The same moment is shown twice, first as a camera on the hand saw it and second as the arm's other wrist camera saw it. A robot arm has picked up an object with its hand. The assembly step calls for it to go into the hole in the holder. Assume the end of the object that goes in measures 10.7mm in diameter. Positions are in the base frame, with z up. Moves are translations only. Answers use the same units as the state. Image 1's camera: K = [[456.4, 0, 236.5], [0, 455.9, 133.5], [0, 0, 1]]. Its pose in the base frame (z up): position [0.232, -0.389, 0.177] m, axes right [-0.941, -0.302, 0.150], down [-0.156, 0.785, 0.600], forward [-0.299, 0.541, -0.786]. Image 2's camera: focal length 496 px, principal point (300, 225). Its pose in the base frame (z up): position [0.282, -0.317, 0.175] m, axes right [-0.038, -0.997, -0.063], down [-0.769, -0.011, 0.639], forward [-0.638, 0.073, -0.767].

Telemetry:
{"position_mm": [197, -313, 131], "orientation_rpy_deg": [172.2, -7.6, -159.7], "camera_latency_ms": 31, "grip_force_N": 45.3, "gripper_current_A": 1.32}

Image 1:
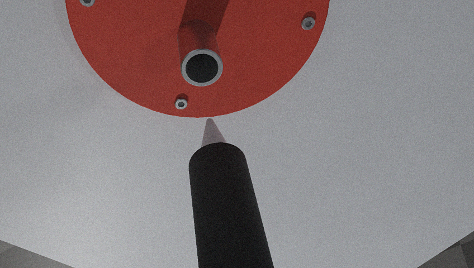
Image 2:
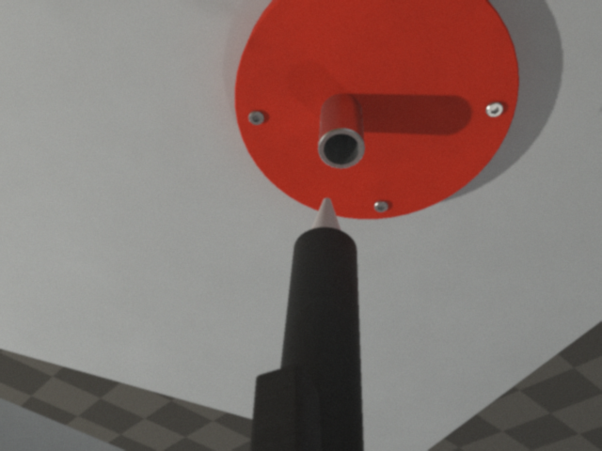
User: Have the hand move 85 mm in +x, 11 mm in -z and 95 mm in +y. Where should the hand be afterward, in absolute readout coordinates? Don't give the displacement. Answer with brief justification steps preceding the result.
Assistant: Now at [197, -313, 131]
Move by [85, 95, -11]
x: 197 + 85 = 282
y: -313 + 95 = -218
z: 131 - 11 = 120
So: [282, -218, 120]
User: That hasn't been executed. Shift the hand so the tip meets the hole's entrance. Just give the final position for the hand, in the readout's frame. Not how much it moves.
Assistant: [198, -317, 105]
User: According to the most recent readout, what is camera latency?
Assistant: 31 ms
